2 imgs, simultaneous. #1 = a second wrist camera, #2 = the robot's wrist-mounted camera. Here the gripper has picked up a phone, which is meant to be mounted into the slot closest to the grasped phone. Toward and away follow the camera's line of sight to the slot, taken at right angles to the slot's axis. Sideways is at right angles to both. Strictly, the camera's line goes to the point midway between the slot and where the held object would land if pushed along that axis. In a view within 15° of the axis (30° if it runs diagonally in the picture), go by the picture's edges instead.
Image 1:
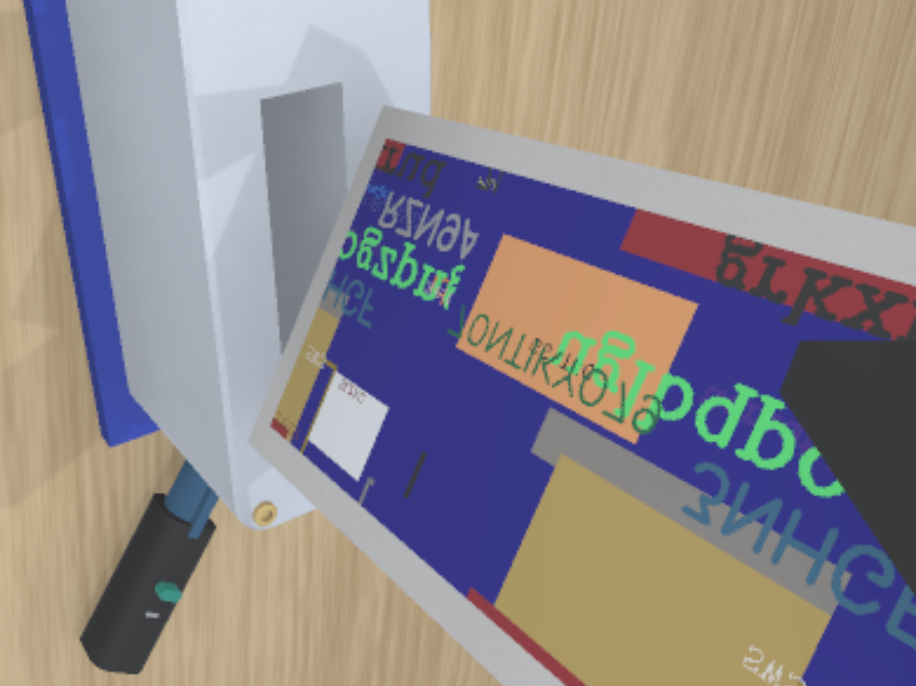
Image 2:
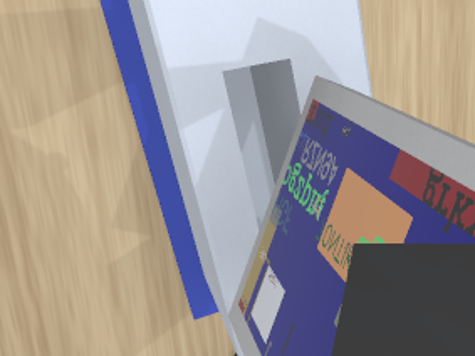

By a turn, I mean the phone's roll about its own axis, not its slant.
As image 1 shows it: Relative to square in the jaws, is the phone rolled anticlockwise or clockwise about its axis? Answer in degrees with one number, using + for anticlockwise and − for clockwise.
-32
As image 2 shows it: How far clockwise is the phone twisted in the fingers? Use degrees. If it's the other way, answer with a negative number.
32
